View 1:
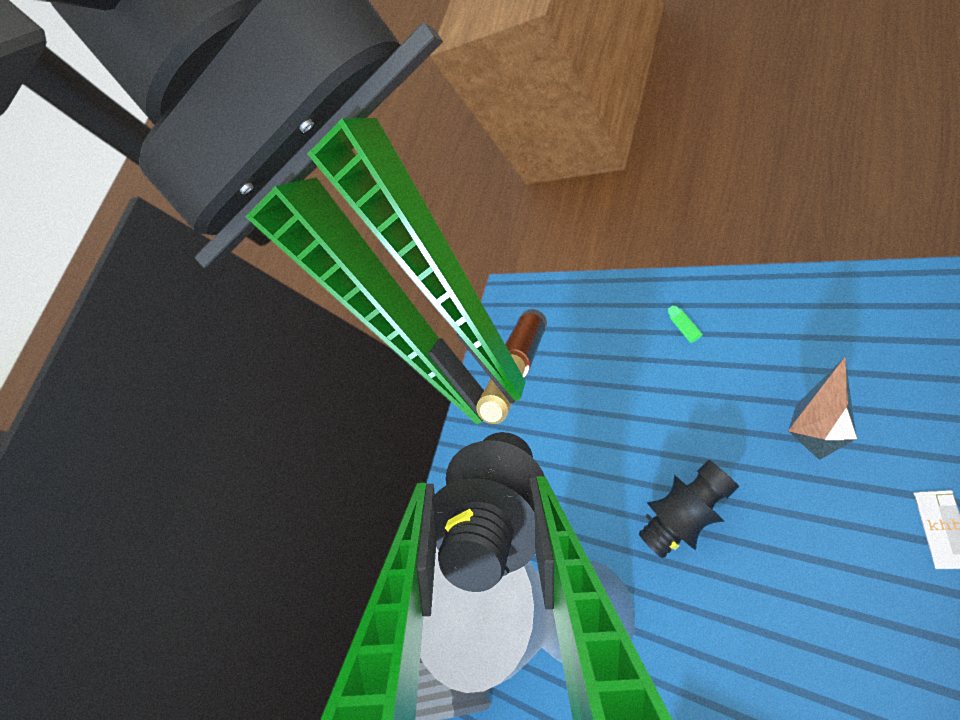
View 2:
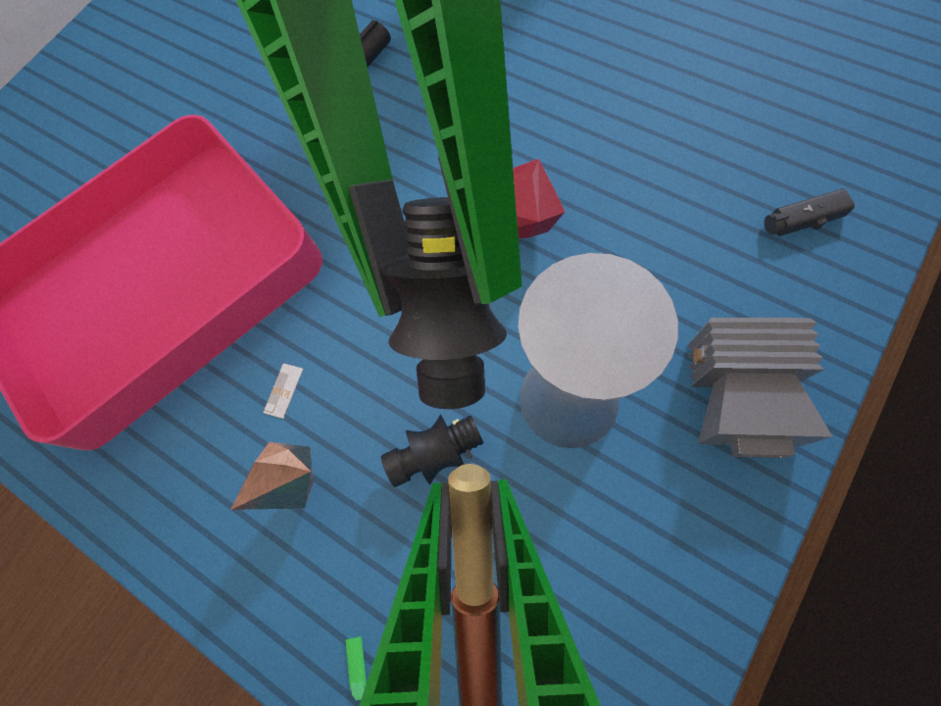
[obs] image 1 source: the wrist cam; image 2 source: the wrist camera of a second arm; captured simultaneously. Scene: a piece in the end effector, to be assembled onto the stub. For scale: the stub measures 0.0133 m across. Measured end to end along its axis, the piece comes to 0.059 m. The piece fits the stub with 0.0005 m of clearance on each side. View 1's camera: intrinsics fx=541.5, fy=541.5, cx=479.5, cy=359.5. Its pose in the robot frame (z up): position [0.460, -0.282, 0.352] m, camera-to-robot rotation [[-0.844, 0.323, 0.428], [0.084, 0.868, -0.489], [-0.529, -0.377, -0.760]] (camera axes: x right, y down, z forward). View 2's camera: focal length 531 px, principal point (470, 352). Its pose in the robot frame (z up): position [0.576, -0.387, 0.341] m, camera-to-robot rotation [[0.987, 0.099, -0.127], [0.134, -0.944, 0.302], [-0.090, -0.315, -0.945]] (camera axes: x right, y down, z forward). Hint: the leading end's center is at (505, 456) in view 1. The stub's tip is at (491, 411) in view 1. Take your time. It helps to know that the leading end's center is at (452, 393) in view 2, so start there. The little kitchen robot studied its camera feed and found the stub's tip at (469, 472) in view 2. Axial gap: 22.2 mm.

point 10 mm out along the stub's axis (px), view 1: (485, 423)
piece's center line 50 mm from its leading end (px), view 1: (476, 545)
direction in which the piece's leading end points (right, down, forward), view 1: [0.21, -0.36, 0.91]
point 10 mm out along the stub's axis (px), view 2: (467, 445)
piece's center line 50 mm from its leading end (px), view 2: (439, 233)
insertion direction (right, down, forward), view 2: [0.04, 0.91, 0.40]
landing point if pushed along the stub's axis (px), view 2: (455, 452)
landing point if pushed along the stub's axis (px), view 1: (515, 428)
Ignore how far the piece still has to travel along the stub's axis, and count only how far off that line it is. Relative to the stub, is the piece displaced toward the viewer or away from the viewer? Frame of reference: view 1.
Away from the viewer
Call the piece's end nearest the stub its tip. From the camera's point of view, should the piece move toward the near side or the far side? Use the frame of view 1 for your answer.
Toward the near side.
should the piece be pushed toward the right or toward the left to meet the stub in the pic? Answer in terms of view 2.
toward the right
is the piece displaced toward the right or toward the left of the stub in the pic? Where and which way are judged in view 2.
toward the left
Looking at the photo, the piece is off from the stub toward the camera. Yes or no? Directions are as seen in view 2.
No
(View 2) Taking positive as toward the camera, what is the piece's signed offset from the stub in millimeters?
-11.5 mm
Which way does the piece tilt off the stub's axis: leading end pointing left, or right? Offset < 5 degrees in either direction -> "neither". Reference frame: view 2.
neither
